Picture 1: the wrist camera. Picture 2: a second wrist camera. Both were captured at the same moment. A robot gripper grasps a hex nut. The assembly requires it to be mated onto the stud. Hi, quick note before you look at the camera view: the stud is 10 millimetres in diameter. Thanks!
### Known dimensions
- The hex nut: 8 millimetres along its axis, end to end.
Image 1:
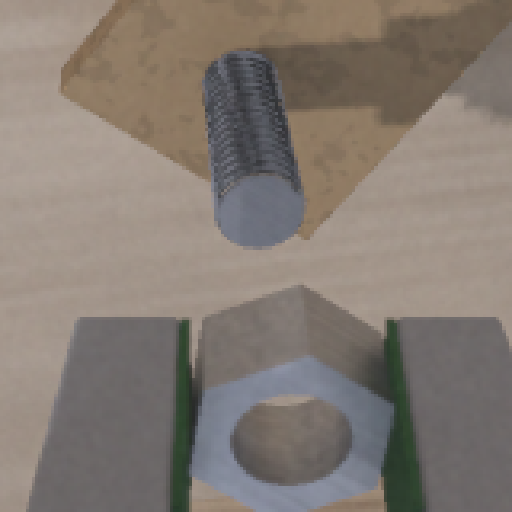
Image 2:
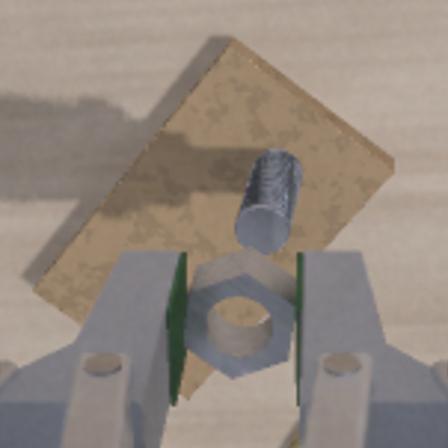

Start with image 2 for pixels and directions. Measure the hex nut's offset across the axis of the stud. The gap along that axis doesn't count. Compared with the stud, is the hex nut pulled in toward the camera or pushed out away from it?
Pushed out
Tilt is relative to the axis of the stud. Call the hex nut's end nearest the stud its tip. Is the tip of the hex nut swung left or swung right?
It's swung left.
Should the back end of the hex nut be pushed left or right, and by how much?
Left, 3°
